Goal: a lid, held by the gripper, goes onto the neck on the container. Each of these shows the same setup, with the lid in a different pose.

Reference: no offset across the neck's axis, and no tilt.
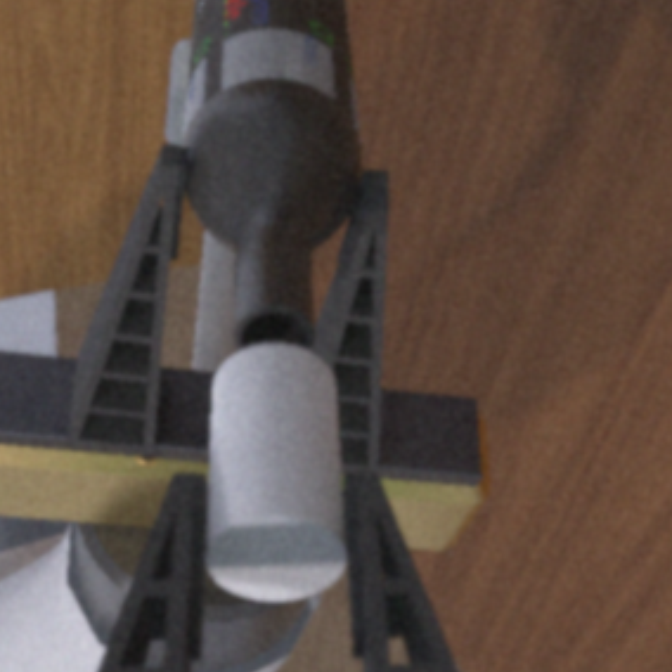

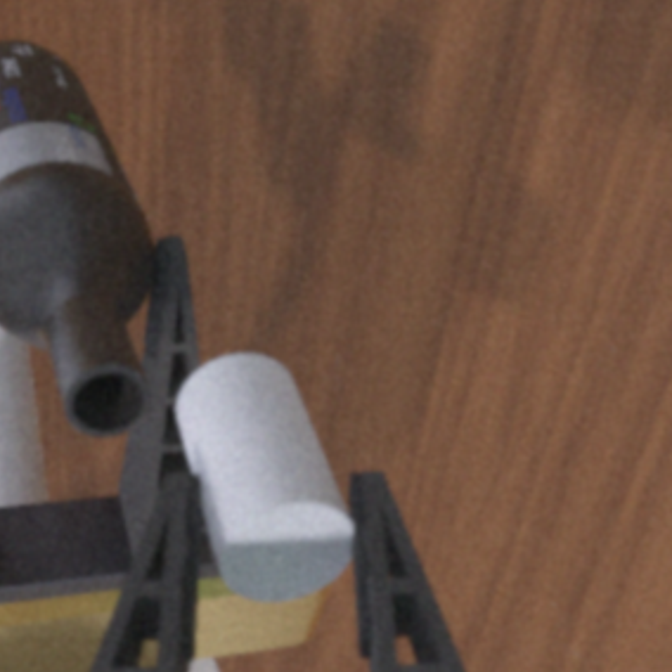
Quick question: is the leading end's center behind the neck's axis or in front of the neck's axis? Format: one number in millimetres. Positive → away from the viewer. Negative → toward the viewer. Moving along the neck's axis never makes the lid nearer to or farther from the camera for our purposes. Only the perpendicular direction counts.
6.3
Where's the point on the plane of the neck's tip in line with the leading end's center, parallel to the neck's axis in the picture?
[232, 394]
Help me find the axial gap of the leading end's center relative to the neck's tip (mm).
2.0

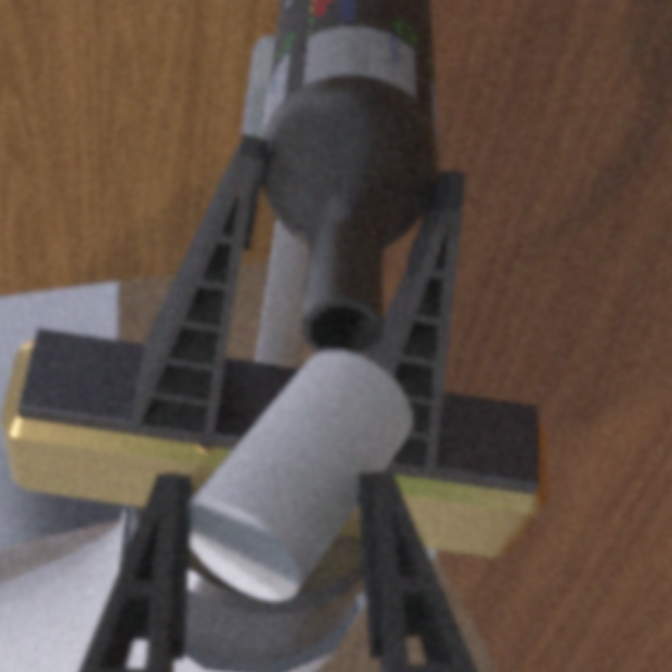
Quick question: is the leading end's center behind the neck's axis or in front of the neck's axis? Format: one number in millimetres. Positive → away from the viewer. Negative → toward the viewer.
-0.8
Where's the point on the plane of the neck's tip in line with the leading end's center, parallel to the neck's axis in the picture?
[359, 327]
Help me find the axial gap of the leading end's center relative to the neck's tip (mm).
14.8
